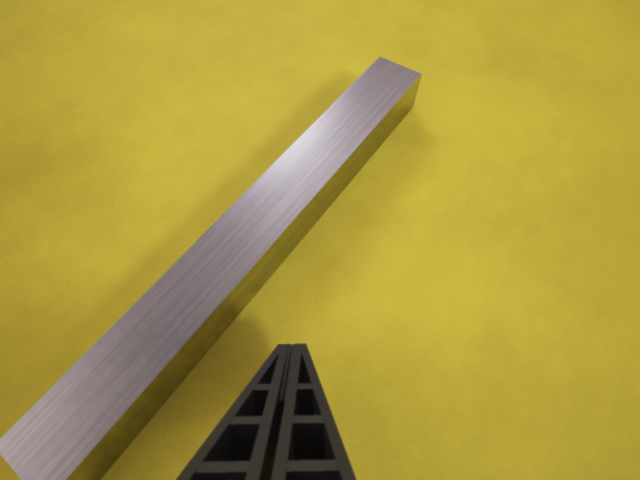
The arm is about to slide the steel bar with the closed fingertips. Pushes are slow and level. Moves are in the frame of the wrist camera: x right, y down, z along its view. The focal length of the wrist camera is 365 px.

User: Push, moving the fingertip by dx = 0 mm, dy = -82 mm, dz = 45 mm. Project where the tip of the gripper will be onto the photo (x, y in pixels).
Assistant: [300, 126]

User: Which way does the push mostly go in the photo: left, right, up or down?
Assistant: up

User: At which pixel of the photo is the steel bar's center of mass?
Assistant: [267, 224]

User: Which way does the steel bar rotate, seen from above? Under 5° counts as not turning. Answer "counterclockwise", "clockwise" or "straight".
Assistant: counterclockwise
